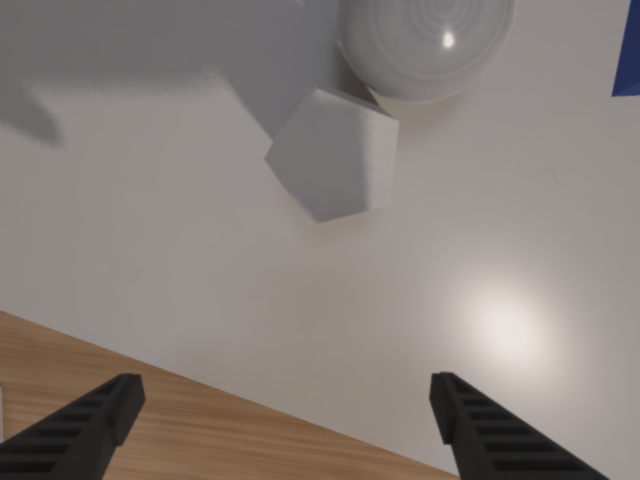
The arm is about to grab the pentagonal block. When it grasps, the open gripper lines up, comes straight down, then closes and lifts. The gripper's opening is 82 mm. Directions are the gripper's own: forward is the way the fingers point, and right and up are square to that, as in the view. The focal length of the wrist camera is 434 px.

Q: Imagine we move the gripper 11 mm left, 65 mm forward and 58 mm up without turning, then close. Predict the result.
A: A finger hits the pentagonal block on the way in.

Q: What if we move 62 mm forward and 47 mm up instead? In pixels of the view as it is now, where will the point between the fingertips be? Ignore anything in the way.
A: (294, 174)

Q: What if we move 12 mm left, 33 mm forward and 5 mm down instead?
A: (262, 333)
